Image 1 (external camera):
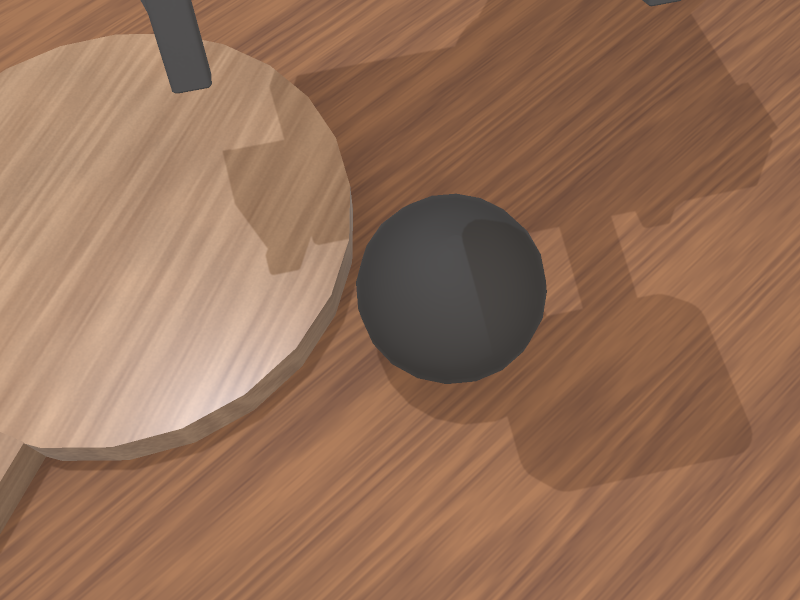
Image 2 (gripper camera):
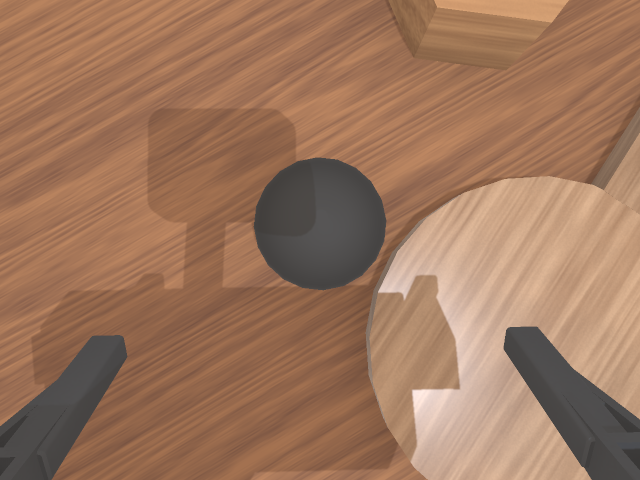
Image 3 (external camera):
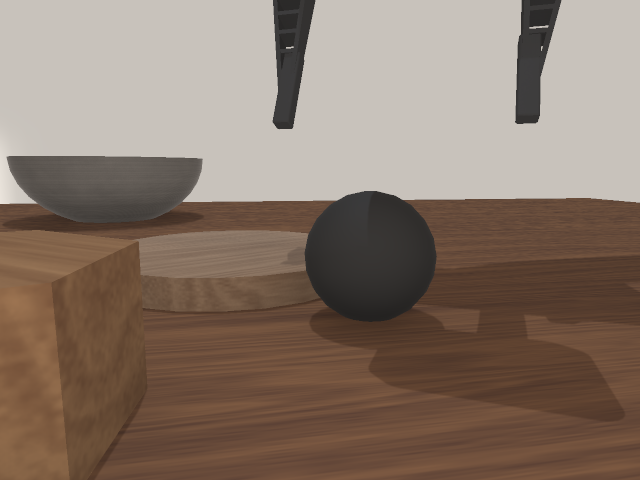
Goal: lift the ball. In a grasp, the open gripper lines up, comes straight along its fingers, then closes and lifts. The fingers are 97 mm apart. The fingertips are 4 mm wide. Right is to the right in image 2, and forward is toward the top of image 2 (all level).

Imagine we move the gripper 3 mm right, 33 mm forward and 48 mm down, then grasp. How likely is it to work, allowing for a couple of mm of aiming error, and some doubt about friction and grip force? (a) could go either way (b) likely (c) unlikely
b
